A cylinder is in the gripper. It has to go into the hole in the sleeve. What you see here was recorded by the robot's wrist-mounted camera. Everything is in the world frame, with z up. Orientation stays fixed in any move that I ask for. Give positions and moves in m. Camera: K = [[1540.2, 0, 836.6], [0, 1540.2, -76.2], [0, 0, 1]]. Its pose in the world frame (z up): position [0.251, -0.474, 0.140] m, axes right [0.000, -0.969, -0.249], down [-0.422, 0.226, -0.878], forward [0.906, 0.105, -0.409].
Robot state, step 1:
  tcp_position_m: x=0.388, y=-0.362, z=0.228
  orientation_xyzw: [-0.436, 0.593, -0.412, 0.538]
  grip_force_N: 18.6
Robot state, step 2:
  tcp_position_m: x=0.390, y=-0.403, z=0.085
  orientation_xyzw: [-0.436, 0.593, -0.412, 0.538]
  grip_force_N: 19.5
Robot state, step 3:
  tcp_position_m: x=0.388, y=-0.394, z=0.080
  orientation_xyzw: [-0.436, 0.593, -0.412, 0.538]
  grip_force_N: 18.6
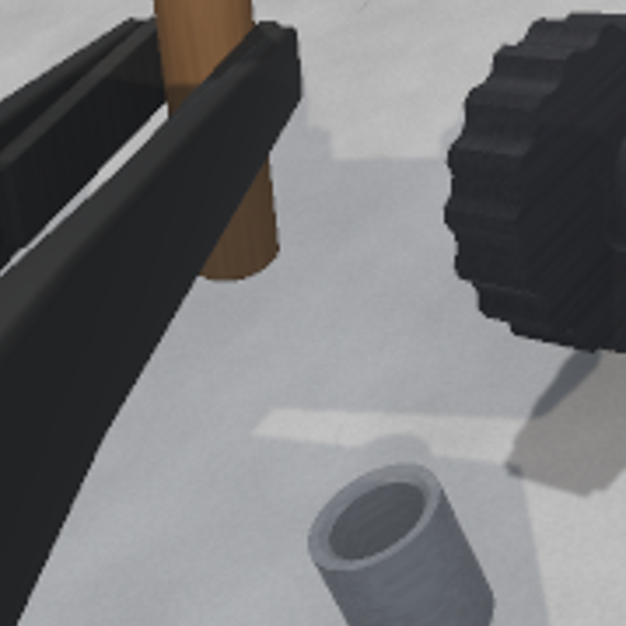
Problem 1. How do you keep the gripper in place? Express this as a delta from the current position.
x=0.000, y=0.000, z=0.000
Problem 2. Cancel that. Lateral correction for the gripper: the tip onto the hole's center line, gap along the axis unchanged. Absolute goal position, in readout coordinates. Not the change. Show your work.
Now at x=0.388, y=-0.394, z=0.080
Move by x=0.001, y=0.000, z=0.000
x: 0.388 + 0.001 = 0.389
y: -0.394 + 0.000 = -0.394
z: 0.080 + 0.000 = 0.080
Final answer: x=0.389, y=-0.394, z=0.080
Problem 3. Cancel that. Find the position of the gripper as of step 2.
x=0.390, y=-0.403, z=0.085
